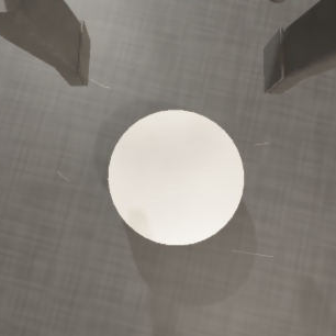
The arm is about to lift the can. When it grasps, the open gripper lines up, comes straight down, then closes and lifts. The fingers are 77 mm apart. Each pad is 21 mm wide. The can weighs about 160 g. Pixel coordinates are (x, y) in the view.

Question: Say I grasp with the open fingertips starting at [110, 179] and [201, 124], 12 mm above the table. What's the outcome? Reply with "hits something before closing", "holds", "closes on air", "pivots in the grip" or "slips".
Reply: hits something before closing
